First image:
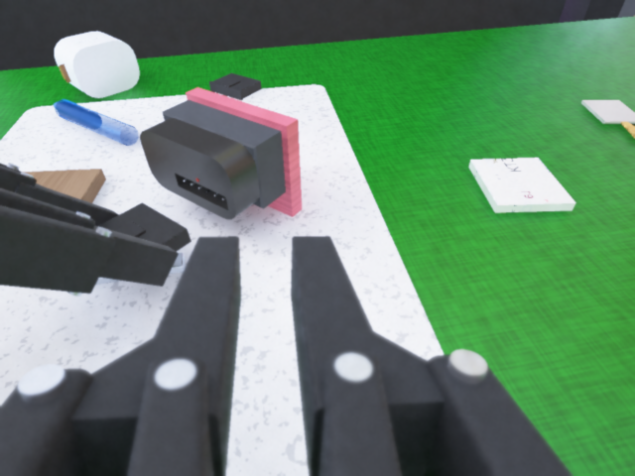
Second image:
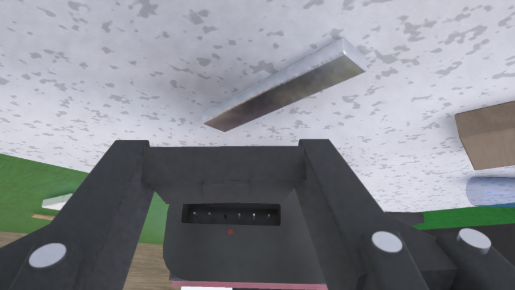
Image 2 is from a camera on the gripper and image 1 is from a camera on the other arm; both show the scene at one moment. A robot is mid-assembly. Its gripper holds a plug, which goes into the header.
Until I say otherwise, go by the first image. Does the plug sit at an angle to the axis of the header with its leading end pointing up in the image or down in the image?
down

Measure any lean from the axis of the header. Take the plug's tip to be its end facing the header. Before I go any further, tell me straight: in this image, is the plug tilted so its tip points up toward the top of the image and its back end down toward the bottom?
No

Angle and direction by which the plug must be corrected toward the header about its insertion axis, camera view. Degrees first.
4° clockwise

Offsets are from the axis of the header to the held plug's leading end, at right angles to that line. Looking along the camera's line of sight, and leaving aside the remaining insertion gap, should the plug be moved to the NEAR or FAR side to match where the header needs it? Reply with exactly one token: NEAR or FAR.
NEAR

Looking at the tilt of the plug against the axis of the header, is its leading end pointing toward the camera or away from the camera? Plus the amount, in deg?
toward, 3 degrees
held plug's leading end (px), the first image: (166, 221)
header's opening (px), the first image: (200, 191)
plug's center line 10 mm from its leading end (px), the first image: (148, 231)
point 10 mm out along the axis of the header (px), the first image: (186, 200)
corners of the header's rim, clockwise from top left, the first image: (174, 172), (225, 197), (228, 211), (178, 186)
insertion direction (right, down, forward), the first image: [0.59, -0.55, 0.58]
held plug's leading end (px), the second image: (226, 190)
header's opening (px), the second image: (231, 213)
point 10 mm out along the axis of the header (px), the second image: (230, 208)
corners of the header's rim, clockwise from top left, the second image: (183, 200), (280, 203), (280, 226), (180, 223)
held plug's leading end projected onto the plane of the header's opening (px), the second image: (230, 204)
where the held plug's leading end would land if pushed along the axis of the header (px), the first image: (203, 197)
